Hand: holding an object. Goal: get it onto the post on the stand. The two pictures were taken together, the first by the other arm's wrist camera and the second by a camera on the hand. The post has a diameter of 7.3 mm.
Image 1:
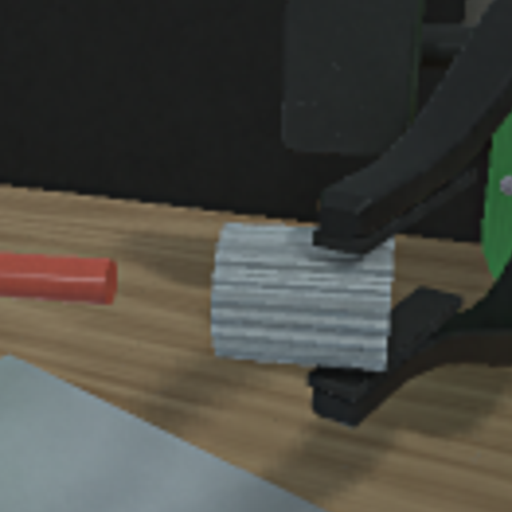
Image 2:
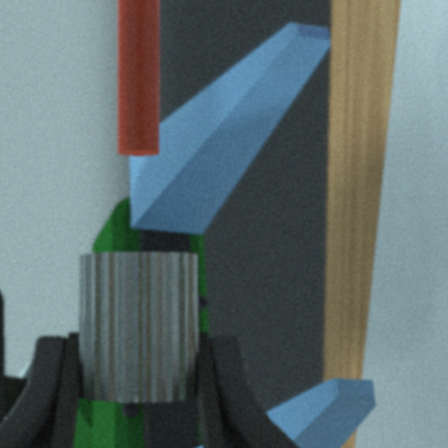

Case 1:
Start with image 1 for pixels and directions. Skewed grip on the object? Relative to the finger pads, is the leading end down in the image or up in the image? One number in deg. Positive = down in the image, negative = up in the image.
0
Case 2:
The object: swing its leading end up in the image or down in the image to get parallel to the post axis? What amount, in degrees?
0 degrees
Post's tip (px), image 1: x=111, y=282
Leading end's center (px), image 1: x=222, y=290
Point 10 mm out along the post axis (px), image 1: x=173, y=286
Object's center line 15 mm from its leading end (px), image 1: x=325, y=297
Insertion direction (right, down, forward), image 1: [-0.95, -0.07, 0.30]
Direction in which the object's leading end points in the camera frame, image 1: [-0.95, -0.07, 0.30]
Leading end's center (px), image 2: x=138, y=254
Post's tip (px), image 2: x=138, y=153
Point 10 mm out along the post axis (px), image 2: x=138, y=210
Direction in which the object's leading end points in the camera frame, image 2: [0.00, -0.99, 0.10]
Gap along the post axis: 17.5 mm
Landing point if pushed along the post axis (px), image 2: x=138, y=153
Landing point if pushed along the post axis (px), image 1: x=111, y=282
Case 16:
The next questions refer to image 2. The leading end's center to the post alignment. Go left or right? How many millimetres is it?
0.0 mm
